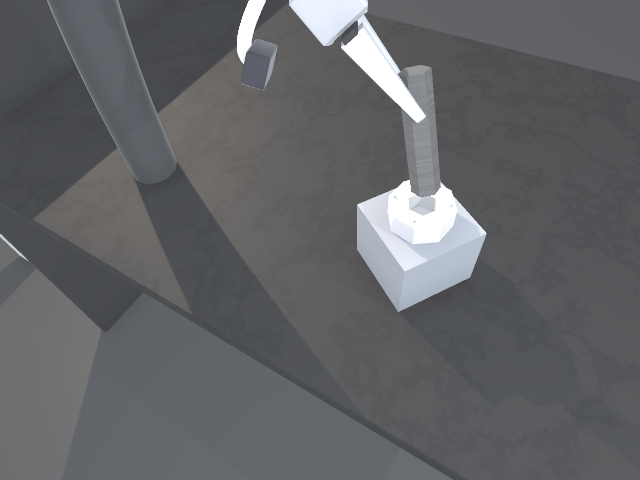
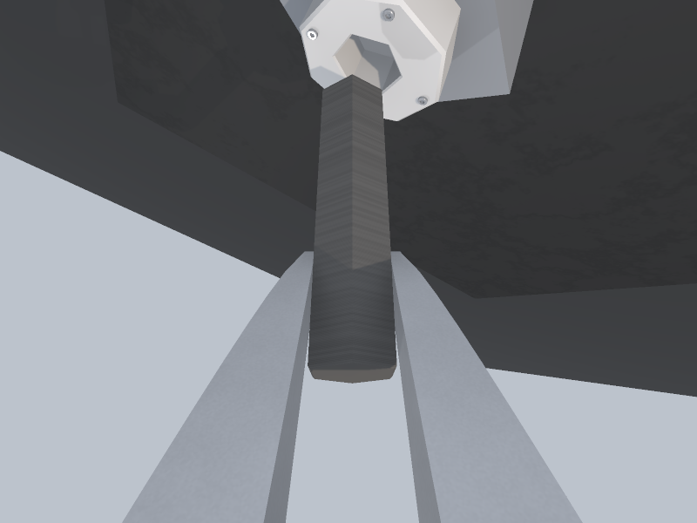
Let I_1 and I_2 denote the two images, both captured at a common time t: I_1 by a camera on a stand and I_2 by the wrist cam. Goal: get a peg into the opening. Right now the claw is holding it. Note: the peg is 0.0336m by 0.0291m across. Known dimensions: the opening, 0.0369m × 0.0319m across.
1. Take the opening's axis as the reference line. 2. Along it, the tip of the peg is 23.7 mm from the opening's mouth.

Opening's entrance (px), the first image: (422, 203)
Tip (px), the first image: (425, 190)
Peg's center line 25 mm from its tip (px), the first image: (424, 170)
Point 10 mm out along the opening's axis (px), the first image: (423, 197)
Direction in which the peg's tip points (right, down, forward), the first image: [0.21, 0.80, 0.56]
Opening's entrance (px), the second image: (367, 66)
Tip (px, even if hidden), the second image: (352, 102)
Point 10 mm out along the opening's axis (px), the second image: (361, 81)
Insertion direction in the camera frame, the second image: [0.32, -0.90, 0.31]
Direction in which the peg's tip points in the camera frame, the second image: [0.00, -0.88, 0.48]
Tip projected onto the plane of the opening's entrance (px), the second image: (366, 68)
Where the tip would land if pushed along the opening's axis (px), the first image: (423, 203)
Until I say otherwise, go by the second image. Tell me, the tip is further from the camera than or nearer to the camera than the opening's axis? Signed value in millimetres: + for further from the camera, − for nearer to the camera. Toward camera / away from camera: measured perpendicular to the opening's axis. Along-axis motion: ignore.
1
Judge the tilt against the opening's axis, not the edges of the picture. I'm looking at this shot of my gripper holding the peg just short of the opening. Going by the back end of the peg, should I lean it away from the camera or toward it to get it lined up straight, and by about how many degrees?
Away from the camera, 14.6°
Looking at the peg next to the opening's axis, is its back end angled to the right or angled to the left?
Right
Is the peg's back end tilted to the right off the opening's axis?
Yes
